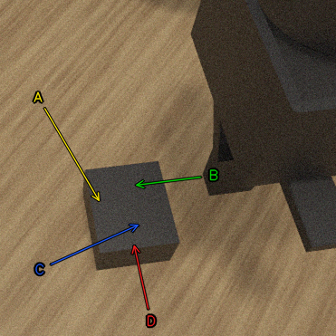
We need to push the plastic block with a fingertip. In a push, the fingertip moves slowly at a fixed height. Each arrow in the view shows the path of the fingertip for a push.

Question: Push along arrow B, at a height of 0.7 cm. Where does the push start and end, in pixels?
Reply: From (200, 177) to (136, 185)

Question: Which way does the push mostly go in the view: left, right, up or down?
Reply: left

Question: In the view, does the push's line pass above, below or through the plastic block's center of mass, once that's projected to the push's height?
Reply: Above it

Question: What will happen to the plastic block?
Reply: It slides, and turns counterclockwise by about 25° (seen from above).
